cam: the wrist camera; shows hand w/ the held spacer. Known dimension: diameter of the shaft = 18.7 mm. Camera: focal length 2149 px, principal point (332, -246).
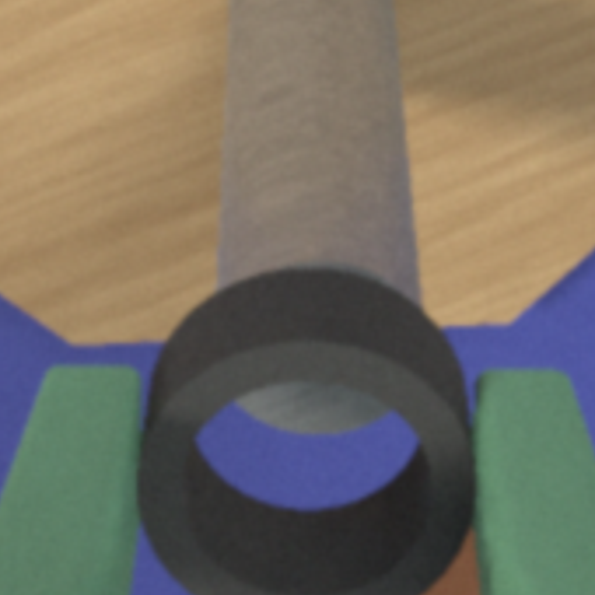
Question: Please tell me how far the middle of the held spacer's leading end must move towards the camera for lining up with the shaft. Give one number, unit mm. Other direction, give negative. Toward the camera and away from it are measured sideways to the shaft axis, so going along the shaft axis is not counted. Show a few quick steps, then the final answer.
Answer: Leading end at (307, 407), shaft at (319, 349)
Gap along the axis ≈ 12.8 mm
Pushed straight on, it lands at (306, 309)
Its miss has a component of 40.3 px closer to the camera
Scale that way ≈ 9.39 px/mm
Offset = 40.3 / 9.39 = 4.3 mm
=> -4.3
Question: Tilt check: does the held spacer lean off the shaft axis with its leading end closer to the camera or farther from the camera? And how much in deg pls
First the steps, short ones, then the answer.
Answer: Leading end at (307, 407)
10 mm back along its center line: (306, 483)
If it were straight, that would be at (309, 494)
The difference has a component of 10.5 px closer to the camera
At about 10.27 px/mm, that's 10.5 / 10.27 = 1.0 mm
Its rear end leans asin(1.0 / 10) = 6° that way, so its leading end points farther from the camera
=> 6 degrees farther
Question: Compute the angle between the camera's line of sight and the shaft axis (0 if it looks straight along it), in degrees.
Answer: 38
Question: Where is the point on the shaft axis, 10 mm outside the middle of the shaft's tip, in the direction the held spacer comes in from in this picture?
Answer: (321, 426)
